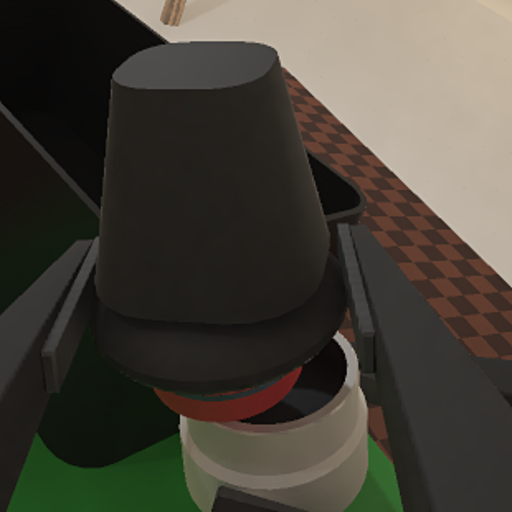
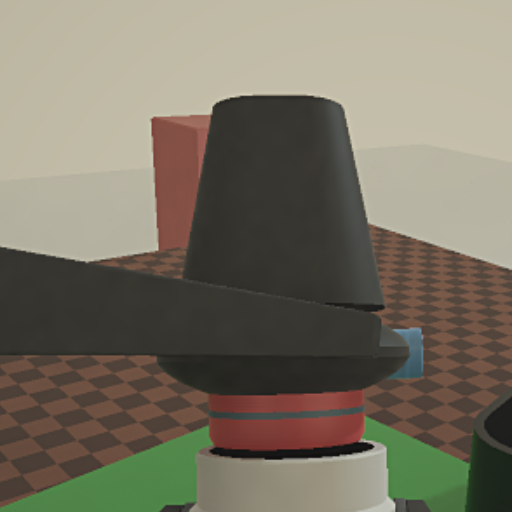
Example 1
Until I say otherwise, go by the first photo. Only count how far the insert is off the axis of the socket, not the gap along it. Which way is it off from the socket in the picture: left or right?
Left
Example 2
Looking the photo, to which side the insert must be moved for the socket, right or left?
Right
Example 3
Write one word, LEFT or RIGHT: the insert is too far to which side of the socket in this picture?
LEFT
